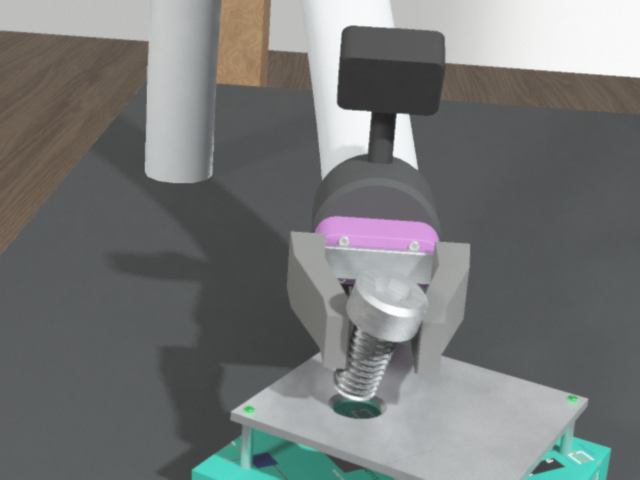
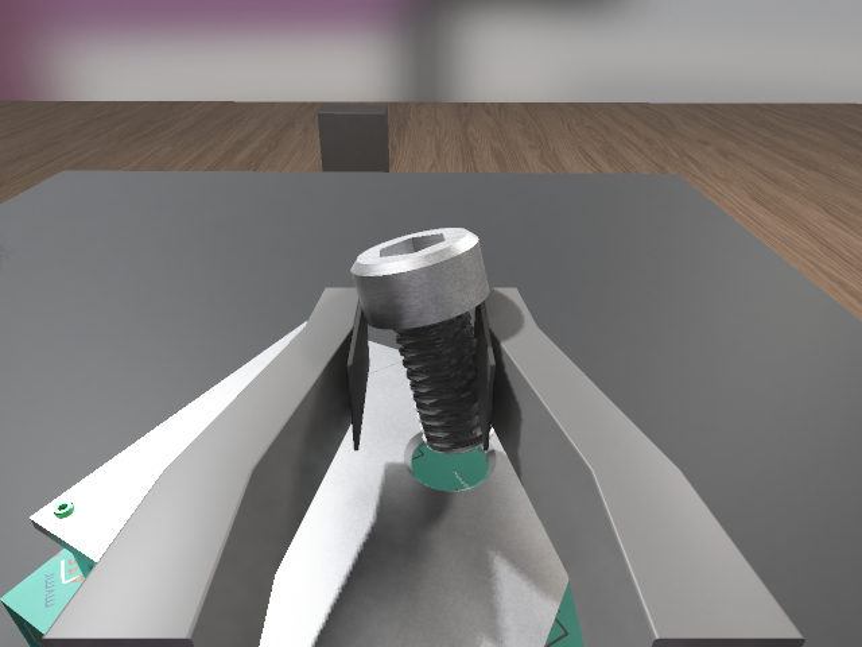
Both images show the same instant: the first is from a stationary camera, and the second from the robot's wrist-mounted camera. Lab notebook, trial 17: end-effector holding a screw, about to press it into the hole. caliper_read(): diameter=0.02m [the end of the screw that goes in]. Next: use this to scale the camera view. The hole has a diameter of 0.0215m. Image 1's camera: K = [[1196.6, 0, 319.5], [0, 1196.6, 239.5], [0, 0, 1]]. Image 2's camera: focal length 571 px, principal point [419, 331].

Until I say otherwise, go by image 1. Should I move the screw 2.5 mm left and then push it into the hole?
No. That move goes the wrong way. Tilt the screw's tail end 14° left and 11° to the far side, pivoting on its tip. Move the screw 2.5 mm right. Then guide it straight in.
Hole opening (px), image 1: [357, 404]
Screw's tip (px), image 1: [353, 386]
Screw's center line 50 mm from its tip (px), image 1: [391, 294]
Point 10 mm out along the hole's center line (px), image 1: [359, 384]
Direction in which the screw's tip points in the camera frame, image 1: [-0.30, 0.82, 0.50]
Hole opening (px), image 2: [449, 455]
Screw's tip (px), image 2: [460, 434]
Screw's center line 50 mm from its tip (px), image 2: [414, 255]
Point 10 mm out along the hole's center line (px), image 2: [450, 428]
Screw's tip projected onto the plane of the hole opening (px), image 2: [459, 457]
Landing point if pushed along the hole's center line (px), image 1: [351, 404]
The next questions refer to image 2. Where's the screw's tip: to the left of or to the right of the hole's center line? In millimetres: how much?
Right, 2.5 mm
